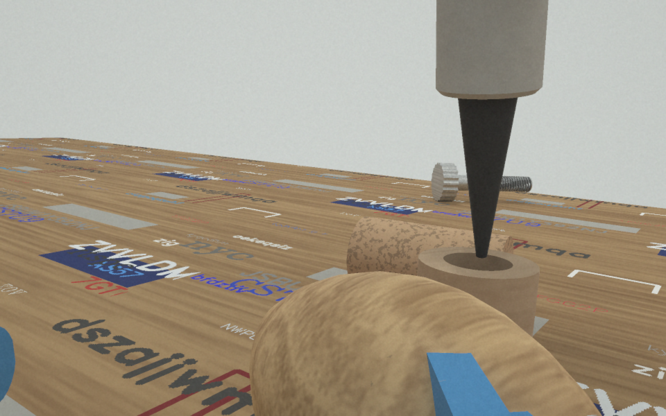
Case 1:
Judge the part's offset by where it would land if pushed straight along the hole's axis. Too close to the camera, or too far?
Too far.
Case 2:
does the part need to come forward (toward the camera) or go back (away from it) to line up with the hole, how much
forward, 3.3 mm
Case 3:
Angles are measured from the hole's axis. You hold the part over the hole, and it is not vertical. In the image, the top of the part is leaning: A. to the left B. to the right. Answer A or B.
A
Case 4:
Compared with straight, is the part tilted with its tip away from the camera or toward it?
It's tilted with its tip away from the camera.
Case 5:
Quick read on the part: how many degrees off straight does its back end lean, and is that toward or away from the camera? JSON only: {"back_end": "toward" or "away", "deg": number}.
{"back_end": "toward", "deg": 10}
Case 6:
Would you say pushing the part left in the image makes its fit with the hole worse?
No
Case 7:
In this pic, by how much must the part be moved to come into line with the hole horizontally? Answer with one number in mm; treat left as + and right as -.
+0.6 mm
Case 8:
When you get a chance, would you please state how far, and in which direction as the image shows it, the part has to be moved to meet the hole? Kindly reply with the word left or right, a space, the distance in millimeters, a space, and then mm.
left 0.6 mm
